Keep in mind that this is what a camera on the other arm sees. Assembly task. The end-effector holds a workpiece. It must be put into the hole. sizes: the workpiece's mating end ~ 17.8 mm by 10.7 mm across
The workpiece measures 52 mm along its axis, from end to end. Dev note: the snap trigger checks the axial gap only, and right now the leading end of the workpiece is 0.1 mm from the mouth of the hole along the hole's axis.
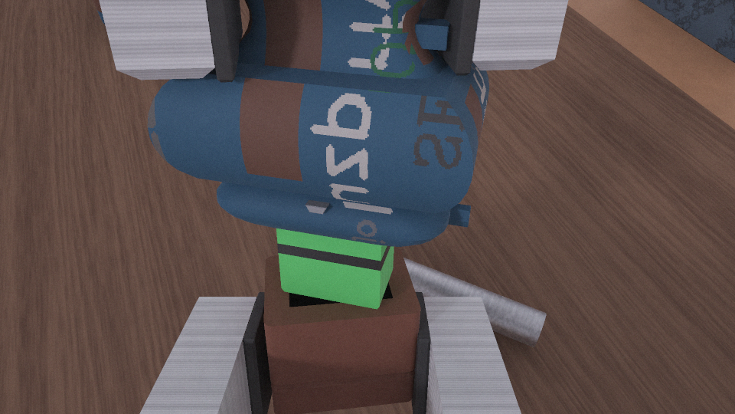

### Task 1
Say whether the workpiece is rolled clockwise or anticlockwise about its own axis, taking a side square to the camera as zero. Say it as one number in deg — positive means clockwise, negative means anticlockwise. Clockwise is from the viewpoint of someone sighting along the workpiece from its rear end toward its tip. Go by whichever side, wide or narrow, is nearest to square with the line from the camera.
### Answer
+18
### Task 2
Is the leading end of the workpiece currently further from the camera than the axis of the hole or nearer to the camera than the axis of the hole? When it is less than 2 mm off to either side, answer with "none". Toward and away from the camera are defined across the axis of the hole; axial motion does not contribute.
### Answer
none
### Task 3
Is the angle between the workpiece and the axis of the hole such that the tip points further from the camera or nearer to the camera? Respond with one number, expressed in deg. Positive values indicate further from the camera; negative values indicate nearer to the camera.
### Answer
0
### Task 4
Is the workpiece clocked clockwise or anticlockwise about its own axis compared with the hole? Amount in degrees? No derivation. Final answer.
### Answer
clockwise, 23°
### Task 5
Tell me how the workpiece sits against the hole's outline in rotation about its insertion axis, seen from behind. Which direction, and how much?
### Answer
Clockwise, 23 degrees
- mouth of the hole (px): (338, 282)
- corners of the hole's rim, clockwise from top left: (288, 268), (382, 261), (393, 298), (289, 307)
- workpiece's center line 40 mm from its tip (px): (335, 62)
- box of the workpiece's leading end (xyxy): [284, 258, 390, 309]
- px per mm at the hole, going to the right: 5.5
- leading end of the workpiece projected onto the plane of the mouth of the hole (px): (338, 283)
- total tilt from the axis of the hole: 0°
